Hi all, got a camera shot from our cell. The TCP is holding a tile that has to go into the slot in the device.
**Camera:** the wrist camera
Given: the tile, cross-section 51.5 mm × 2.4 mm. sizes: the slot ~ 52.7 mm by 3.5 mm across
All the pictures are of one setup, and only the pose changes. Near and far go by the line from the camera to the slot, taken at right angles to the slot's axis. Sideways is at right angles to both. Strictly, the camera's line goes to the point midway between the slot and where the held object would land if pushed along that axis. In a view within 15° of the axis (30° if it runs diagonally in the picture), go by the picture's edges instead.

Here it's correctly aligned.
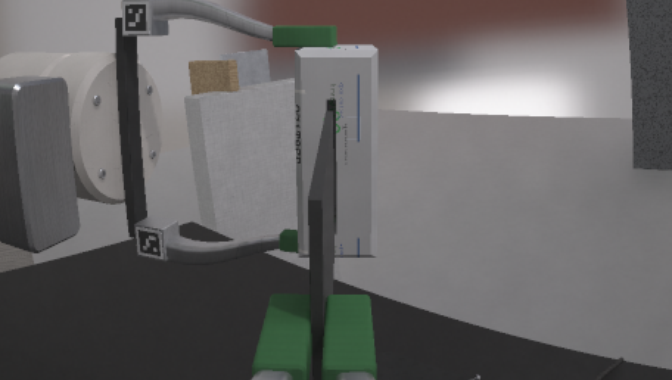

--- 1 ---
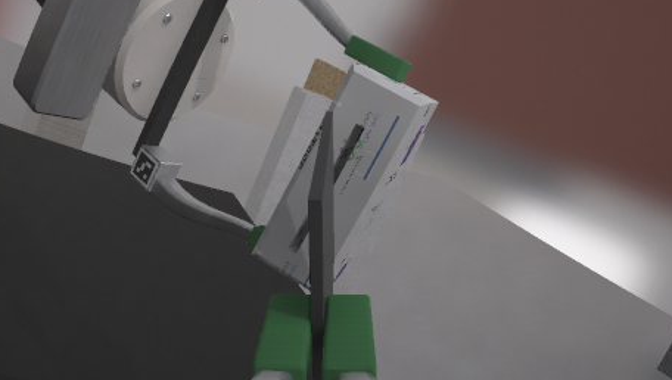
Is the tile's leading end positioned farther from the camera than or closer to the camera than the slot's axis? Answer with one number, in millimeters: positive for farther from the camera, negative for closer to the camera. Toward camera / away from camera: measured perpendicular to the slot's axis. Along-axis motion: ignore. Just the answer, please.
-5
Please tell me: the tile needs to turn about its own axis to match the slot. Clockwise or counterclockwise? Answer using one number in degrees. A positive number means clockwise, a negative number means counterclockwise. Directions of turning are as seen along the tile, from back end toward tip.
27.6
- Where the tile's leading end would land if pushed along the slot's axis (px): (336, 183)

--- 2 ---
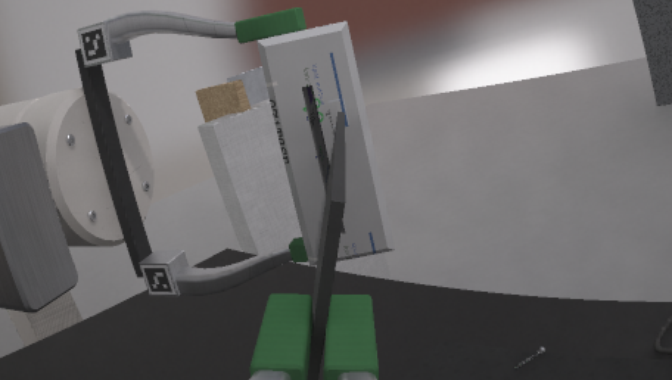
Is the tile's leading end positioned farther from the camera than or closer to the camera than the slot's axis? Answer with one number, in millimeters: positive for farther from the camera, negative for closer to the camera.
8
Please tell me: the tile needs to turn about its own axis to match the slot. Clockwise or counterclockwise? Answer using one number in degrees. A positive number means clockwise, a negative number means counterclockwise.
-19.8
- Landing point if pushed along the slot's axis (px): (331, 185)

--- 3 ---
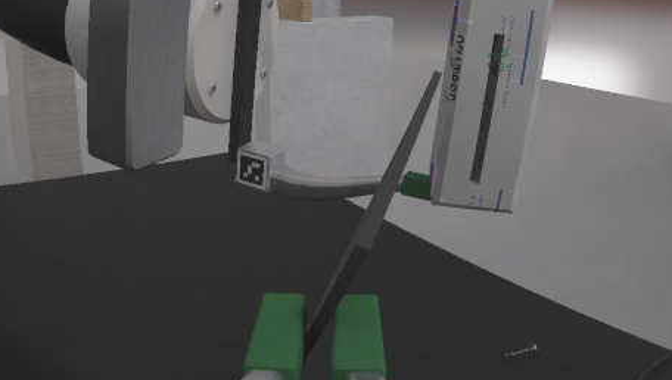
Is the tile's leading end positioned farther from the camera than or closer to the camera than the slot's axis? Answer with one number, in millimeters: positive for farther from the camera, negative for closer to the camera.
1
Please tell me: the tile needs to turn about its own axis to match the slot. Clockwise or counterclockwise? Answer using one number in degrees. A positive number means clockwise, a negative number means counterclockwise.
-16.6
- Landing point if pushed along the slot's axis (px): (405, 130)

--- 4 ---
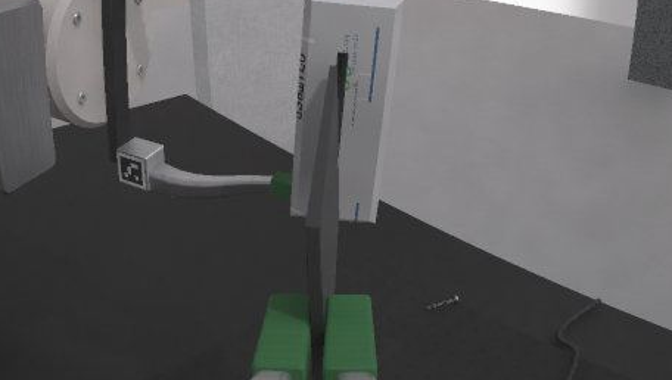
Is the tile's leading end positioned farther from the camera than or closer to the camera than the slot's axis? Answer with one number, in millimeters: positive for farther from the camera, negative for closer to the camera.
3
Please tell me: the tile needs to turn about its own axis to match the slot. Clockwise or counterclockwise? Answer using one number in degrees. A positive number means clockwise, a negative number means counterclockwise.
5.5
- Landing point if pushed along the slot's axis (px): (334, 137)

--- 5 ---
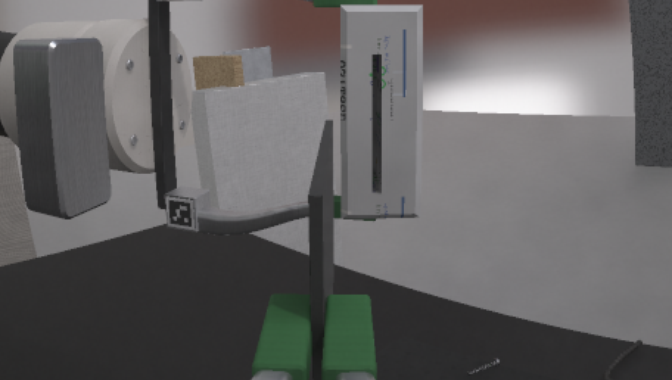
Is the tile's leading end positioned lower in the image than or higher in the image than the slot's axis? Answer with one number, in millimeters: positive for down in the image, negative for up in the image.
19
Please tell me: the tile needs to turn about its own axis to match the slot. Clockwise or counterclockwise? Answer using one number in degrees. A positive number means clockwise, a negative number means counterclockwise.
0.0
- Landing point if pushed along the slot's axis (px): (331, 176)

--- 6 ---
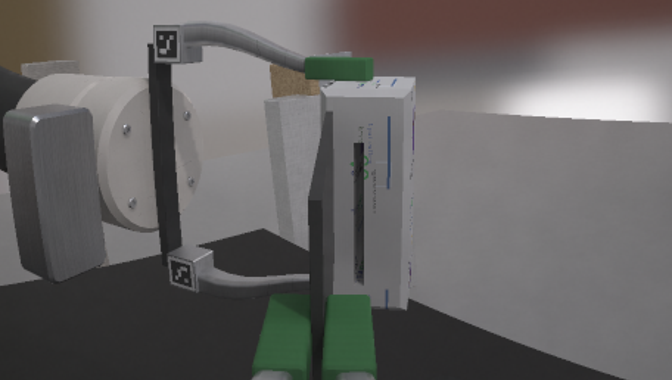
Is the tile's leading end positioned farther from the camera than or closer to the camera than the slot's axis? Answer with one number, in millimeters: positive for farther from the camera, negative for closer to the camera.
-7
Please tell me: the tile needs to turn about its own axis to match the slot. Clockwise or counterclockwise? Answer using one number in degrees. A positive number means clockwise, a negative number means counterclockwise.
0.0
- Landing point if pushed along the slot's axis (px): (332, 183)

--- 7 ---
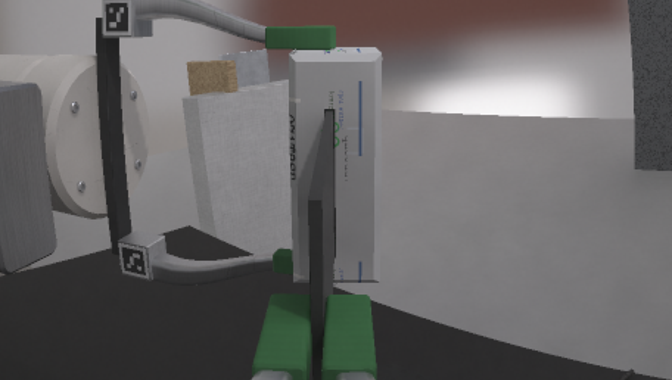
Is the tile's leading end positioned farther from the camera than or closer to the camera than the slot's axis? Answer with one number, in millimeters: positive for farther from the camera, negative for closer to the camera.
0
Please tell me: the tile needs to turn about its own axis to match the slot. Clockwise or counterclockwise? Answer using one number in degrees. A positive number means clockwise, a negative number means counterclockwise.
0.0
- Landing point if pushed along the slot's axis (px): (330, 187)
